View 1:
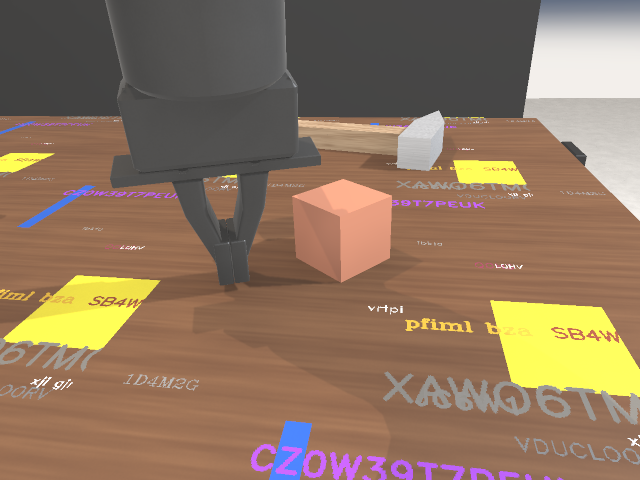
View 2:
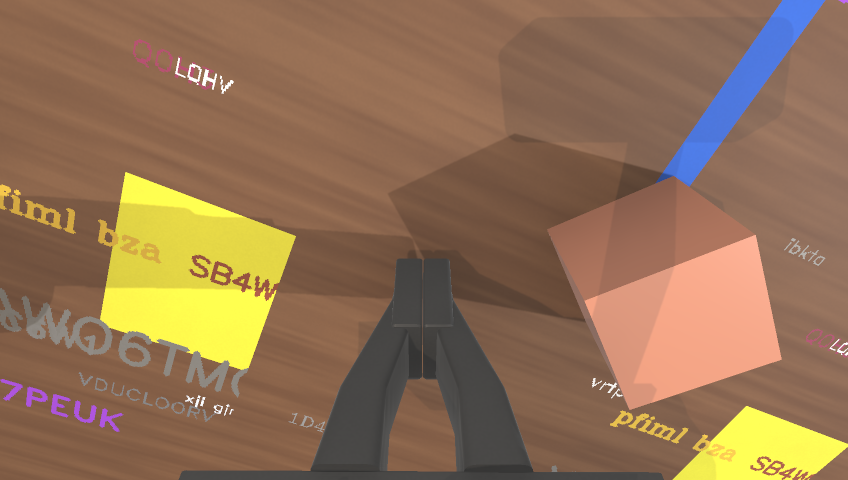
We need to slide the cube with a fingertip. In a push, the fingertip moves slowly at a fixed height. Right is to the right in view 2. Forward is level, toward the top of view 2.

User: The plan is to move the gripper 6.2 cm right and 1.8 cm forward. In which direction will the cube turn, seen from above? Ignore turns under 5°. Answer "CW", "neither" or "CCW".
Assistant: CW

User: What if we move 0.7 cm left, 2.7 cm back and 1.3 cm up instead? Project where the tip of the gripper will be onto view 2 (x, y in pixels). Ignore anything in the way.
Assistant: [401, 374]
